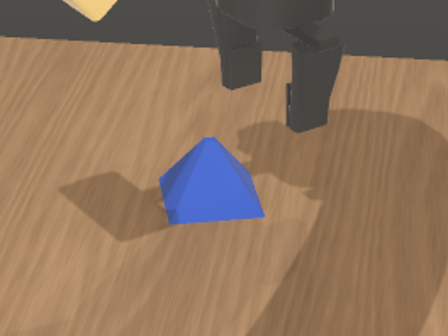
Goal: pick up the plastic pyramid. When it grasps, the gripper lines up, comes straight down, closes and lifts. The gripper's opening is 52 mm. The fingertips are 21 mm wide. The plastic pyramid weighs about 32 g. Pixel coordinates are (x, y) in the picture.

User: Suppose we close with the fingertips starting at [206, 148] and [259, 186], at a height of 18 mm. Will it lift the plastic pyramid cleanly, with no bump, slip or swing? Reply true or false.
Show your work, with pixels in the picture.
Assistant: Way in: clear.
The fingers overlap it by 18 mm from their tips.
They meet a corner or a slope.
That's too steep for friction to hold.
Answer: false
